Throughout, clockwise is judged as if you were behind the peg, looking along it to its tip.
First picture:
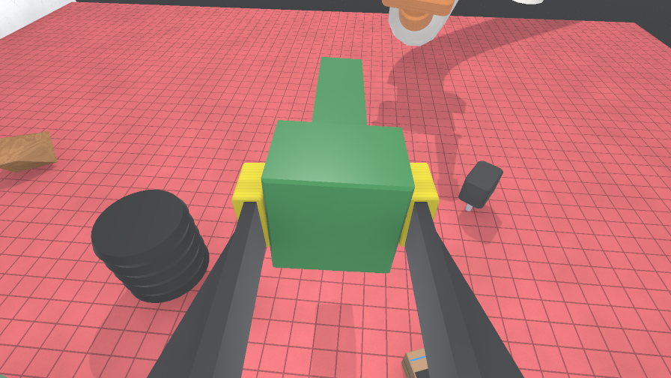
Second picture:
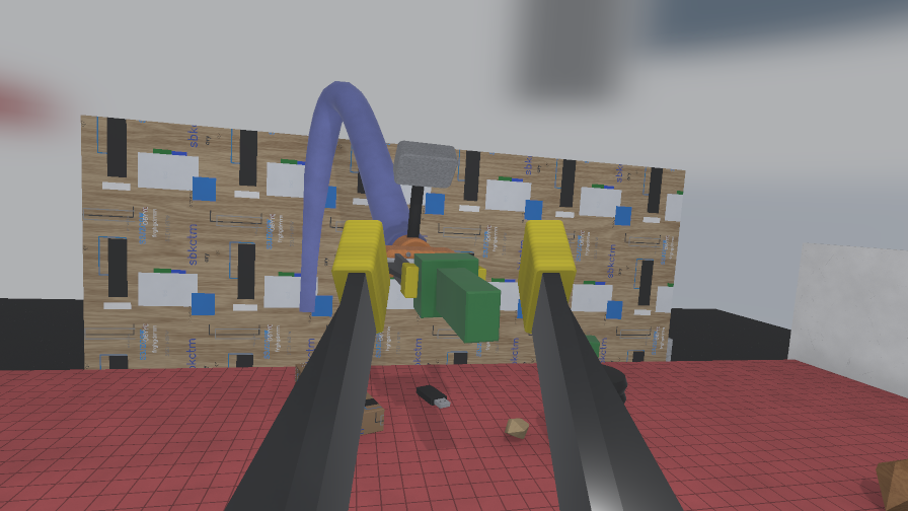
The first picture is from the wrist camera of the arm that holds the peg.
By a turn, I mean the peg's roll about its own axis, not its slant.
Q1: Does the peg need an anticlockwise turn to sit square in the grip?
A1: yes
